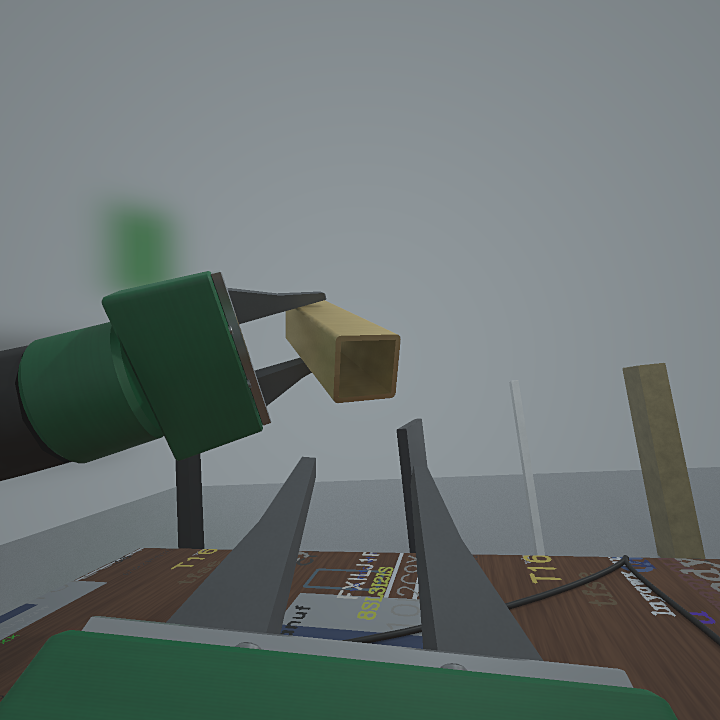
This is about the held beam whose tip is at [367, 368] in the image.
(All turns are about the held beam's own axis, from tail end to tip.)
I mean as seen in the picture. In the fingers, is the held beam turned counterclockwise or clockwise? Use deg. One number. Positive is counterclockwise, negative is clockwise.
-15

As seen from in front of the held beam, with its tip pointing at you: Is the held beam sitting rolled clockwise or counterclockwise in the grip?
Clockwise

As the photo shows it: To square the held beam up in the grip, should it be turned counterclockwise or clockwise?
Counterclockwise
